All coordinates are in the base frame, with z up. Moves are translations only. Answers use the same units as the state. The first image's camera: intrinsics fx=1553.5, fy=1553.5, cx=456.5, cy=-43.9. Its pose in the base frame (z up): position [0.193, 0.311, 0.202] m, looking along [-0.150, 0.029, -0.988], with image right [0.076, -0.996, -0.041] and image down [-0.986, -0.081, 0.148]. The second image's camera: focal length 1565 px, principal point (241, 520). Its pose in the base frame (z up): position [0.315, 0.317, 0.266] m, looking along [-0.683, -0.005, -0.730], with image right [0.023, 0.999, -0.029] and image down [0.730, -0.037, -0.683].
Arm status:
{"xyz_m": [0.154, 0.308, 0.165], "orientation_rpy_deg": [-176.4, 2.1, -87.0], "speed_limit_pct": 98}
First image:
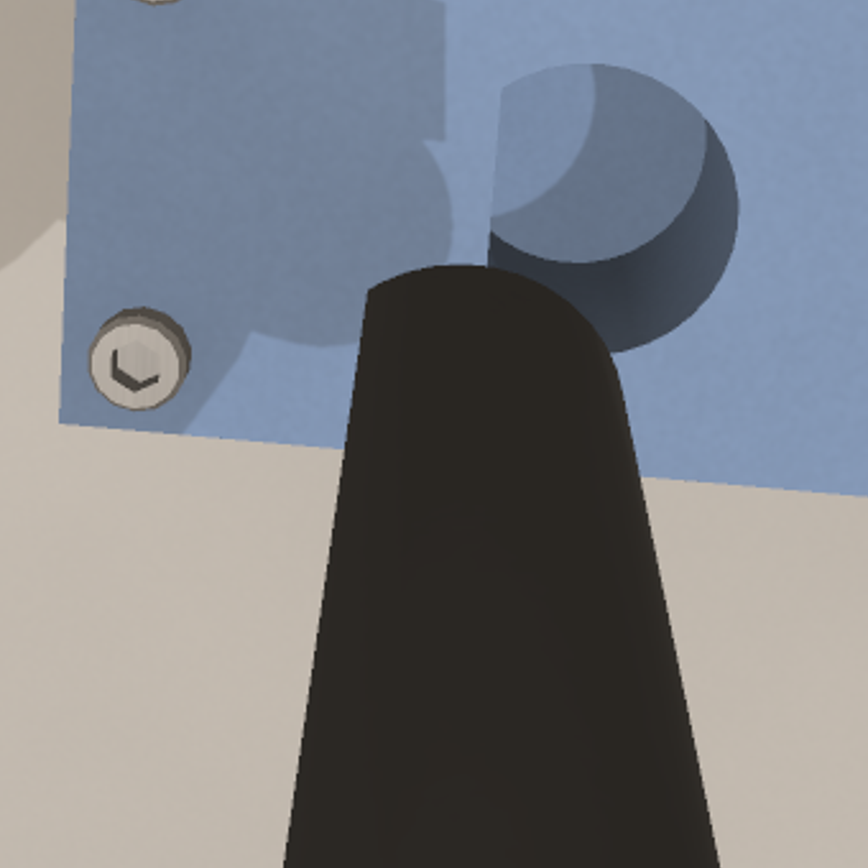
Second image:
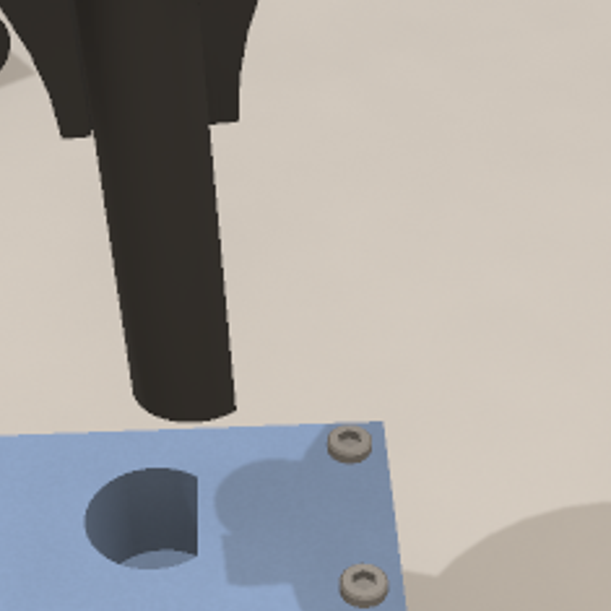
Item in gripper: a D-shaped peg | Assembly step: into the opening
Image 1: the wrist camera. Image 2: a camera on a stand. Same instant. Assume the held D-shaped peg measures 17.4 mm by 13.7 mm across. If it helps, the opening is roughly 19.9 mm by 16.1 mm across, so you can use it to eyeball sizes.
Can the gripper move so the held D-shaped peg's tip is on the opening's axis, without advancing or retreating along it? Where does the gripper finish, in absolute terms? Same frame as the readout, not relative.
[0.159, 0.301, 0.165]
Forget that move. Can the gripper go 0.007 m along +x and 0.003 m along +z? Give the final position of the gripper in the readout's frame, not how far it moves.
[0.161, 0.308, 0.168]
